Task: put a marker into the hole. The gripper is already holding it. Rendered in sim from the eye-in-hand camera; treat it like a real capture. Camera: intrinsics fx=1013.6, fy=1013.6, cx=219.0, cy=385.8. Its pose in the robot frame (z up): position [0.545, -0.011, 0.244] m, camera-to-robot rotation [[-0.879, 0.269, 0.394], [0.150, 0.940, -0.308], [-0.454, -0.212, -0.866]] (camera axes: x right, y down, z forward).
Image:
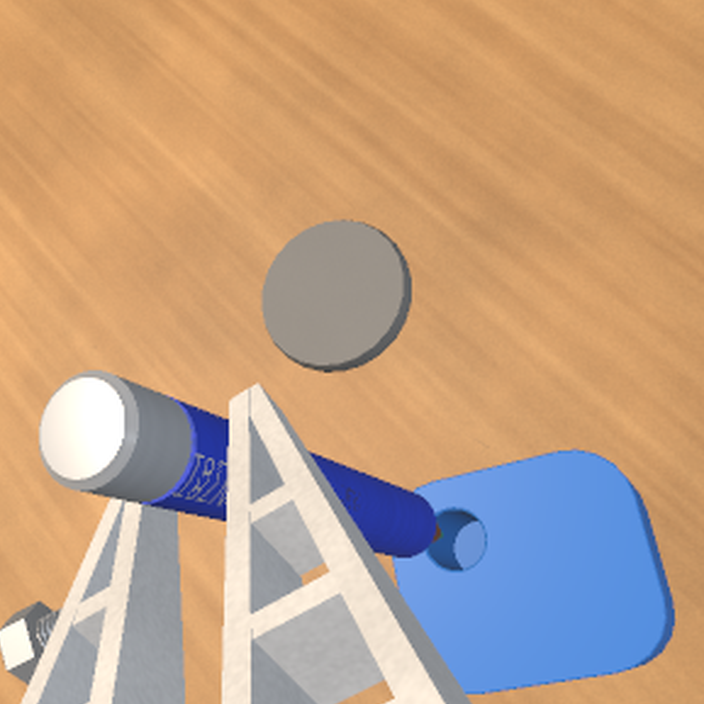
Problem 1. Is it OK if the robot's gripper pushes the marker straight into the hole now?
Yes. It's lined up and straight, so guide it straight in.
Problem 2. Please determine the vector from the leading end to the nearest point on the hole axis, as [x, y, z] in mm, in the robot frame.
[0.0, 0.0, 0.0]
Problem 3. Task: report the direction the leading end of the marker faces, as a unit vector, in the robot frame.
[-0.02, 0.01, -1.00]
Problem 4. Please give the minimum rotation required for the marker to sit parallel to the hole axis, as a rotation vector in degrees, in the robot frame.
[0, -1, 0]
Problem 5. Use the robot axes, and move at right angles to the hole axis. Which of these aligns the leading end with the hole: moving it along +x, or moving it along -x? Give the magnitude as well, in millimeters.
0.0 mm
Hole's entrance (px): (454, 539)
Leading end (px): (440, 535)
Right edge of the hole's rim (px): (484, 538)
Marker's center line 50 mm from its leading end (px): (351, 508)
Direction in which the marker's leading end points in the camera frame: [0.48, 0.21, 0.85]
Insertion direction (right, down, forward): [0.45, 0.21, 0.87]
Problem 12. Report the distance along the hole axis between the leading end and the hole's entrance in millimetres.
Hard to tell from nearly end-on: about 0 to 20 mm. A look from the side would help.
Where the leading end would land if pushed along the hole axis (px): (454, 539)
